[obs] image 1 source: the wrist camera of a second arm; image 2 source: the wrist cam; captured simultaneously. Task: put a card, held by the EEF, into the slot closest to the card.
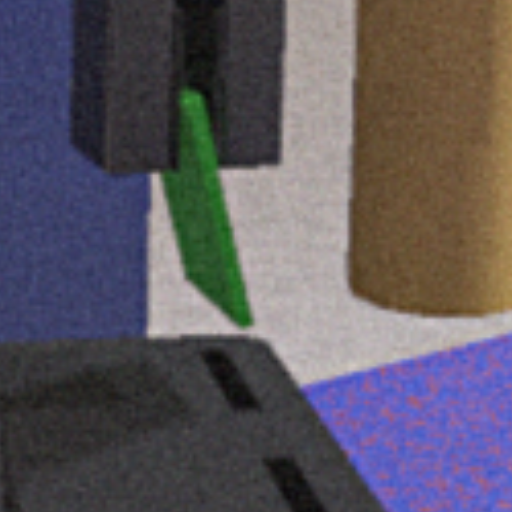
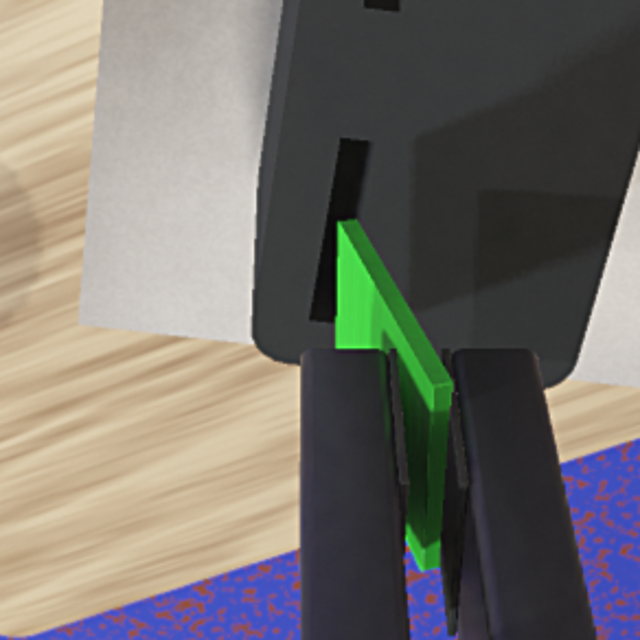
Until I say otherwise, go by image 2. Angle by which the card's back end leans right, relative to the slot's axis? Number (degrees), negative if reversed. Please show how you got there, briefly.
Leading end at (345, 308)
30 mm back along its center line: (430, 469)
If it were straight, that would be at (352, 478)
The difference has a component of 78.0 px right
At about 9.96 px/mm, that's 78.0 / 9.96 = 7.8 mm
Its back end leans asin(7.8 / 30) = 15° that way, so its leading end points left
Final answer: 15
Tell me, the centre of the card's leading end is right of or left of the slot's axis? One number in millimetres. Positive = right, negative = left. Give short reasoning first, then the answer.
Leading end at (345, 308), slot at (340, 234)
Gap along the axis ≈ 9.6 mm
Pushed straight in, it lands at (343, 263)
Its miss has a component of 1.0 px right
Scale that way ≈ 8.29 px/mm
Offset = 1.0 / 8.29 = 0.1 mm
Final answer: 0.1
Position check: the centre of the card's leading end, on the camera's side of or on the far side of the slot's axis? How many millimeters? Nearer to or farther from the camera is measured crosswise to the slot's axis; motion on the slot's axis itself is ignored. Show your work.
Image 2: leading end at (345, 308), slot at (340, 234)
Image 1: leading end at (218, 302), slot at (229, 379)
Let g be the gap along the axis, d the offset away from image 2's camera, and s the offset to the right in image 2
s ≈ 0.1 mm
In image 2 it looks 8.6 mm out along the axis: 0.53 g + 0.85 d = 8.6
In image 1 it looks 10.4 mm out along the axis: 0.95 g + 0.3 d - 0.12 s = 10.4
Solving: g = 9.7 mm, d = 4.1 mm
Final answer: Far side, 4.1 mm
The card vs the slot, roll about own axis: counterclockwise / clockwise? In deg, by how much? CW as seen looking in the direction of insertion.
Counterclockwise, 8°
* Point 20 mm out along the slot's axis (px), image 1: (233, 236)
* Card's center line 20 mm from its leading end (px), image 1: (186, 166)
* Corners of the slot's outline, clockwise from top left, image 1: (197, 350), (225, 349), (263, 410), (233, 411)
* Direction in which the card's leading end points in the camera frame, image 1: [0.22, 0.91, 0.36]
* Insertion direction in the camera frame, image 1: [-0.02, 0.96, 0.28]
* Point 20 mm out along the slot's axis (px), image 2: (345, 331)
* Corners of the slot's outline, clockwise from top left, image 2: (340, 137), (375, 141), (341, 324), (308, 320)
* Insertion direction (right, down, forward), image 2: [-0.01, -0.55, 0.84]
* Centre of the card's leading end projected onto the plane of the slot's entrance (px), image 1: (216, 369)
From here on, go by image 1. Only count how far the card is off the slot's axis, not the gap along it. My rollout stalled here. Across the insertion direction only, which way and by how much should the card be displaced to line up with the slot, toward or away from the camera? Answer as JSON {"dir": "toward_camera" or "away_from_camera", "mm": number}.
{"dir": "toward_camera", "mm": 3.8}
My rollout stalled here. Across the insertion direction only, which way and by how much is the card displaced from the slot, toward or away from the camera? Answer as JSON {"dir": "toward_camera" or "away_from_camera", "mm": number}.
{"dir": "away_from_camera", "mm": 3.8}
